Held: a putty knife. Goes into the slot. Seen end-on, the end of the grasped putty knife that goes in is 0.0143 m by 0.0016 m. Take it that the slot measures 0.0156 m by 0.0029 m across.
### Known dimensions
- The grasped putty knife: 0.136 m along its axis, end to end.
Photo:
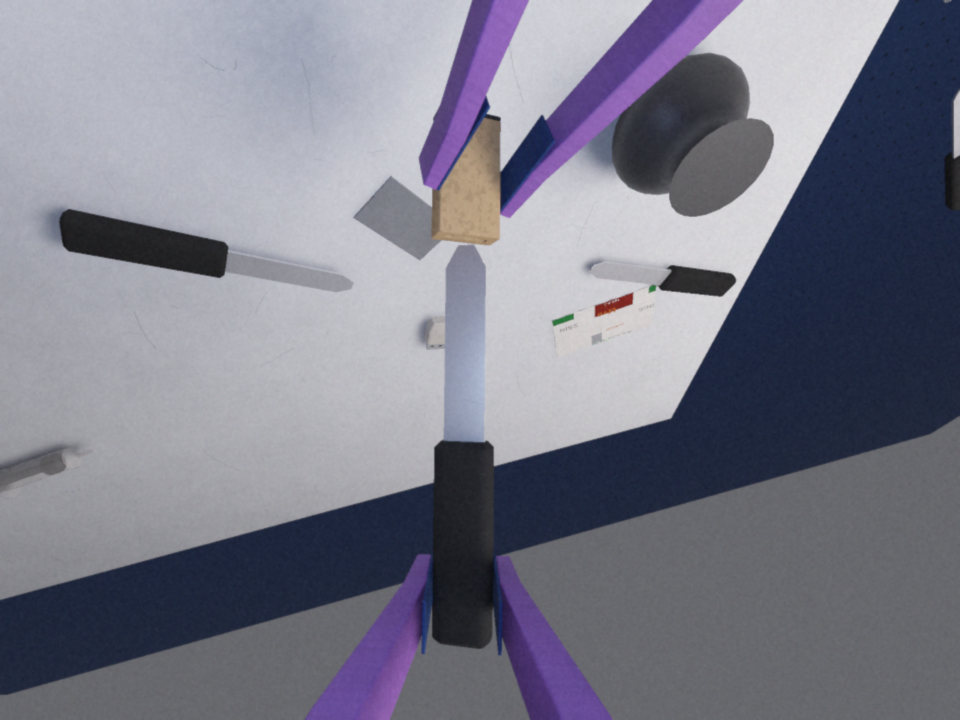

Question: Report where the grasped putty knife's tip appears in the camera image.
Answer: [466, 245]

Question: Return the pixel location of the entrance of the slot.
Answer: [465, 238]

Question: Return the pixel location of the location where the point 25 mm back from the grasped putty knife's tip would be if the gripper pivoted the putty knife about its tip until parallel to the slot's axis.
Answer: [465, 316]

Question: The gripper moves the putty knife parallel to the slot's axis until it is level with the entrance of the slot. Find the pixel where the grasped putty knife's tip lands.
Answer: [466, 237]

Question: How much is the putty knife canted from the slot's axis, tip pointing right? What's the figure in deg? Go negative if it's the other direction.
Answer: 0

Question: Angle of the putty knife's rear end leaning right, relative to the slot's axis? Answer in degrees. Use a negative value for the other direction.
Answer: 0

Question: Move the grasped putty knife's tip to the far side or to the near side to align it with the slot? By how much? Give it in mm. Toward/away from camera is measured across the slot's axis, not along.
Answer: 1.1 mm to the far side

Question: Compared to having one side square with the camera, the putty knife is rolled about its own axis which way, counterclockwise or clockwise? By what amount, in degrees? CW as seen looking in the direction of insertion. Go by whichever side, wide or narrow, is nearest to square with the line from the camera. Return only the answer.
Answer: 12° counterclockwise

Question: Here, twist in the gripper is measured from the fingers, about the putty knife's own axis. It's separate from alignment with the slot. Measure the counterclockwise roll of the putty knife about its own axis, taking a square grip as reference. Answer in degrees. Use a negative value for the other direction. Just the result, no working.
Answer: 11

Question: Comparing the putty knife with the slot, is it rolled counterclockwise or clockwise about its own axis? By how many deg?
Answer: 32° counterclockwise

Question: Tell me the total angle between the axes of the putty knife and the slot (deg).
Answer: 0
